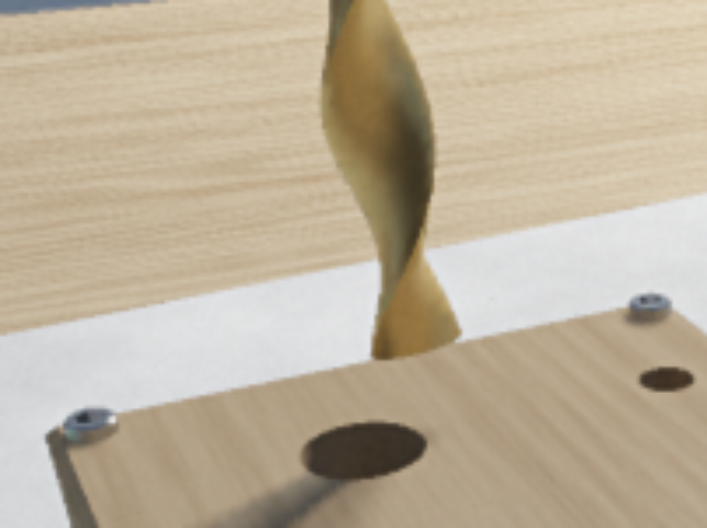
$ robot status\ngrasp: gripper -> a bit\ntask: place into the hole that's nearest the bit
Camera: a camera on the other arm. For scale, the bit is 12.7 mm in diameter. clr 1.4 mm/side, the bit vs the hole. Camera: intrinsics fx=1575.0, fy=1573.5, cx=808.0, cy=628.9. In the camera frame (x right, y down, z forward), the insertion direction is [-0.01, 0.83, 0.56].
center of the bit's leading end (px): (416, 344)
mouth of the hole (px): (363, 450)
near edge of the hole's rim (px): (366, 479)
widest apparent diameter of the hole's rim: 128 px
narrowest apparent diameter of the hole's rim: 56 px
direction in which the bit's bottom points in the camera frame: [0.02, 0.81, 0.58]
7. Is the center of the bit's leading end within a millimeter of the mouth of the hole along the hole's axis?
no
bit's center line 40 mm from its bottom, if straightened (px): (370, 16)
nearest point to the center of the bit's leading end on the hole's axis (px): (351, 381)
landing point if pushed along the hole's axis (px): (426, 411)
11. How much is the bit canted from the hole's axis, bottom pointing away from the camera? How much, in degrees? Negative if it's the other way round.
1
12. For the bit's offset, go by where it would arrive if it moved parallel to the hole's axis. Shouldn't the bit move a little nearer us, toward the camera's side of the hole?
Yes
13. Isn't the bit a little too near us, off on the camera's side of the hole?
No
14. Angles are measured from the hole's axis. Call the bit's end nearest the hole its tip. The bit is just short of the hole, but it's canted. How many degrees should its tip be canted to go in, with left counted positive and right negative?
+2°
